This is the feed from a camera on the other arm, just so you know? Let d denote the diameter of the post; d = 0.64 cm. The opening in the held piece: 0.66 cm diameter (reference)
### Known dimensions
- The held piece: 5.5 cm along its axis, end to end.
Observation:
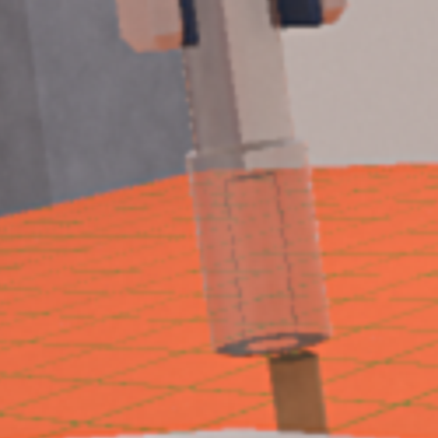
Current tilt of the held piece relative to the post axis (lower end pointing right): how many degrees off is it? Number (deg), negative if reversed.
-0.2
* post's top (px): (292, 356)
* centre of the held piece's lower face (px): (272, 344)
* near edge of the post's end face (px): (293, 361)
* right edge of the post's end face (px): (318, 353)
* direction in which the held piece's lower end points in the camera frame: [0.13, 0.99, -0.04]
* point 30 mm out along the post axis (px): (259, 117)
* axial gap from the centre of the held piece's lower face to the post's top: 1.9 mm
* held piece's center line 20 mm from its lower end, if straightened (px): (250, 184)
